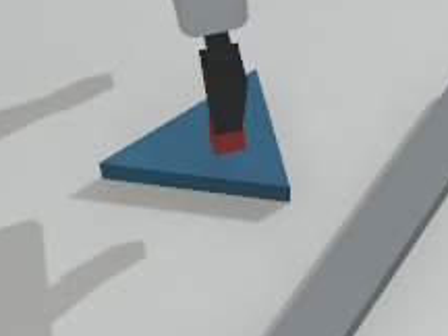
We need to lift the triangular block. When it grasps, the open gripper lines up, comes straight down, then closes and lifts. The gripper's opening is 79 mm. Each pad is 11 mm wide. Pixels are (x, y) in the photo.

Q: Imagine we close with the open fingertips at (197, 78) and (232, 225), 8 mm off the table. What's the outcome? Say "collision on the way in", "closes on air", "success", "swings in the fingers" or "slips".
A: success
